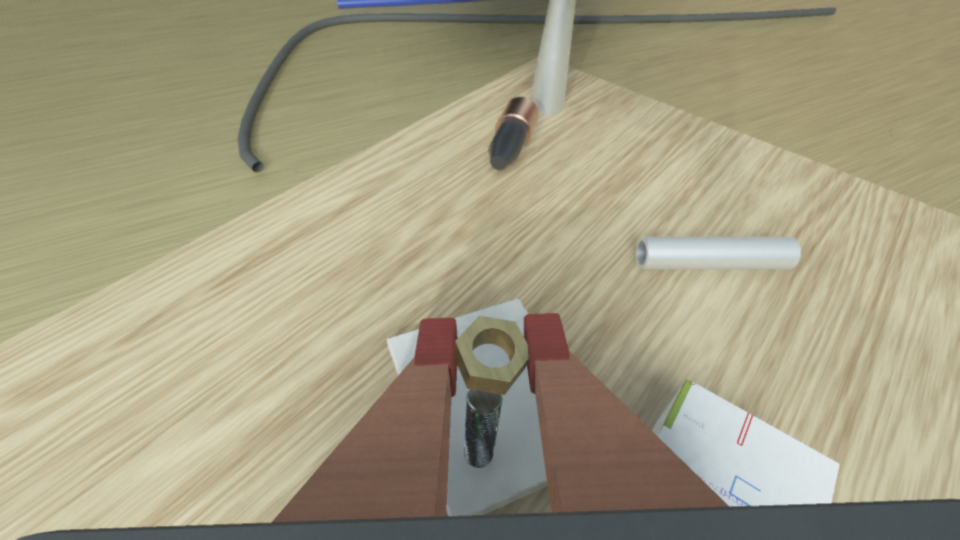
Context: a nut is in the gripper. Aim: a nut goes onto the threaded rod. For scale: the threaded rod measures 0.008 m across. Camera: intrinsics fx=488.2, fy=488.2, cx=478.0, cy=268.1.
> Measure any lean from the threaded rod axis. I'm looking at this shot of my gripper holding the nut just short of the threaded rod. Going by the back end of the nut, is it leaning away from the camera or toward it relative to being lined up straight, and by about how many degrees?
Toward the camera, 7°

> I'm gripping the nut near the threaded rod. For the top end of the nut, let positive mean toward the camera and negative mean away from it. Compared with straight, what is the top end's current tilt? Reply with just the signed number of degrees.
7

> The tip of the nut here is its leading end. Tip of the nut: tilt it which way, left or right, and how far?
4° to the right

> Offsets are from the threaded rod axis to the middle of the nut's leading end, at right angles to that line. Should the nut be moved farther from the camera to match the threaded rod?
No

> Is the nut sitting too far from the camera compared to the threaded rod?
Yes
